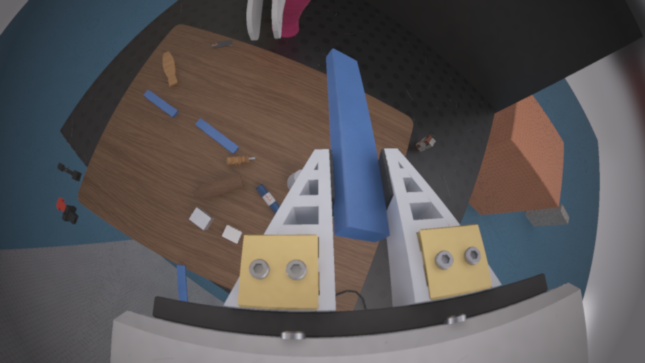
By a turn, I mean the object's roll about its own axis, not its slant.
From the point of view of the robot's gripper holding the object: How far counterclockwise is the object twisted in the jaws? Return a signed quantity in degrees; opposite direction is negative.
-31
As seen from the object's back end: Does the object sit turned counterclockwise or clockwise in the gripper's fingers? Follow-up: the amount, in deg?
Clockwise, 31°
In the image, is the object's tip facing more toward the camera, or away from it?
Away
